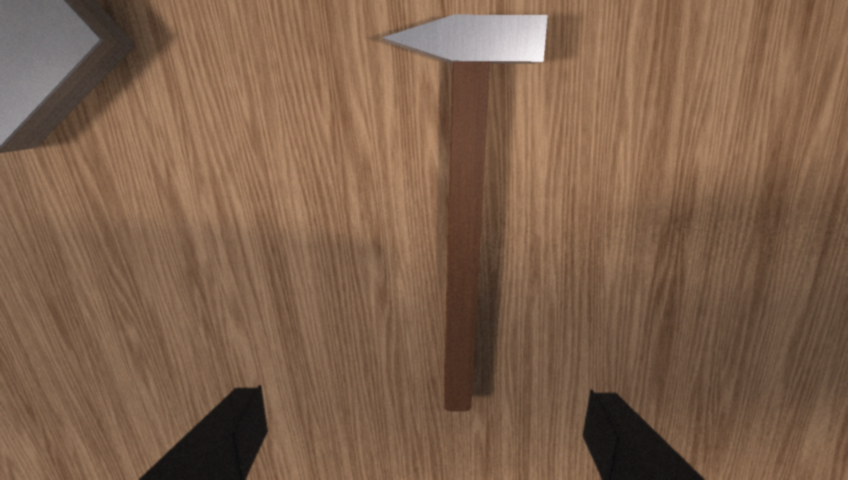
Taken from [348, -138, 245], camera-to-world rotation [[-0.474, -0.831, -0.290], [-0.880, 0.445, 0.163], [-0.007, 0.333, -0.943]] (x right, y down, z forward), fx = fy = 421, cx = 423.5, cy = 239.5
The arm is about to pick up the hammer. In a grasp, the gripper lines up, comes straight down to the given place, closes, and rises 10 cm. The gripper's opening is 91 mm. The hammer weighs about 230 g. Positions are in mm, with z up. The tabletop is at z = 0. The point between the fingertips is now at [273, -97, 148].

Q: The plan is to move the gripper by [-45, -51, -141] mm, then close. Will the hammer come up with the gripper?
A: No

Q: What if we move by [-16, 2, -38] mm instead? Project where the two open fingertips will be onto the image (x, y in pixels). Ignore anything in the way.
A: [321, 369] and [561, 372]

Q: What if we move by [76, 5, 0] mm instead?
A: [57, 181] and [447, 186]

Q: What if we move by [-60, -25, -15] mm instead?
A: [440, 473] and [702, 477]

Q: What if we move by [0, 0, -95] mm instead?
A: [334, 273] and [517, 275]

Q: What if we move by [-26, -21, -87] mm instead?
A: [395, 304] and [582, 307]

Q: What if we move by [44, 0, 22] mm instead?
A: [100, 327] and [544, 334]
